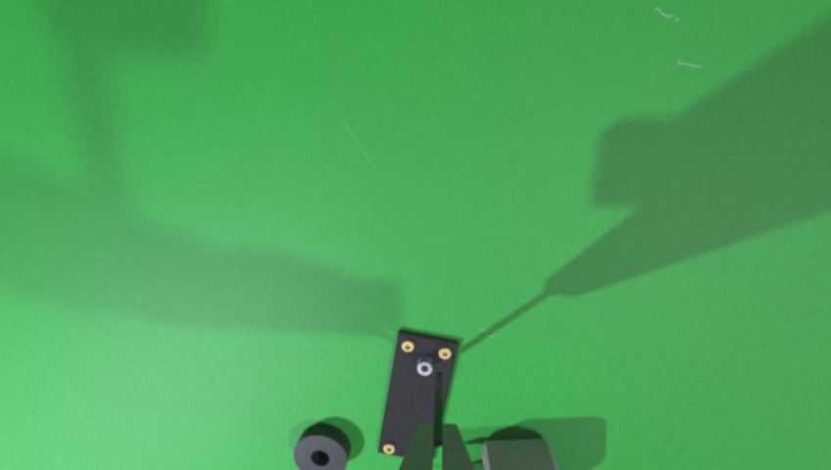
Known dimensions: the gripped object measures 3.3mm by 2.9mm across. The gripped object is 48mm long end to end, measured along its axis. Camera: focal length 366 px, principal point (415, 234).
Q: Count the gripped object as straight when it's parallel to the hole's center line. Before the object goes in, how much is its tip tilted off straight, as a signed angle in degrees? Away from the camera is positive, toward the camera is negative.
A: +11°
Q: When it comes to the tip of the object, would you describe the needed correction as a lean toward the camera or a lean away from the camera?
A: Toward
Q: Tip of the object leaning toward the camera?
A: No
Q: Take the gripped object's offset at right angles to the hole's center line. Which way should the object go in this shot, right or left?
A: It should go left.
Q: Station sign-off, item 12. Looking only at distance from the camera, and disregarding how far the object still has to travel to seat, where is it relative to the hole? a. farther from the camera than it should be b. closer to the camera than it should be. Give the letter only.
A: a
